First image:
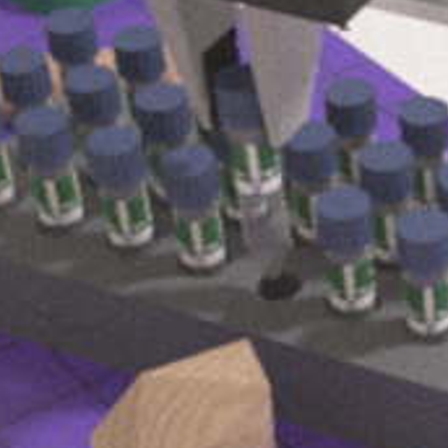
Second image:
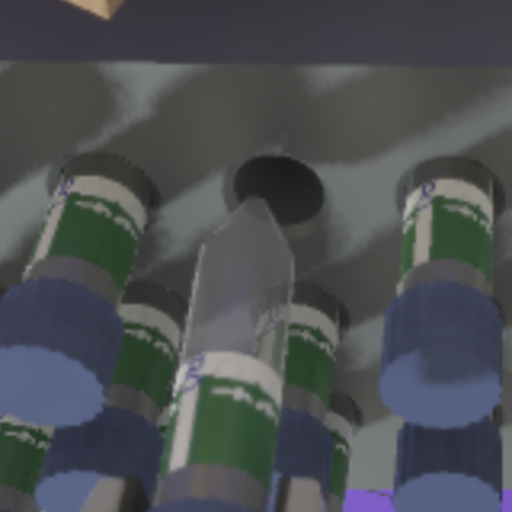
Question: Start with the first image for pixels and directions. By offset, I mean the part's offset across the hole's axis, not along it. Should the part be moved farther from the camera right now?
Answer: Yes
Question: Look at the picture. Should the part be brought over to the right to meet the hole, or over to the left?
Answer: right
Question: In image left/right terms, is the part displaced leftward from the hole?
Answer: Yes
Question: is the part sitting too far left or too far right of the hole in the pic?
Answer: too far left
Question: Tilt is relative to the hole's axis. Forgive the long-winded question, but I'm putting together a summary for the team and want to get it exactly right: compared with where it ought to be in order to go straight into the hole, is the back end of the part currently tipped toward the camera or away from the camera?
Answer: Away
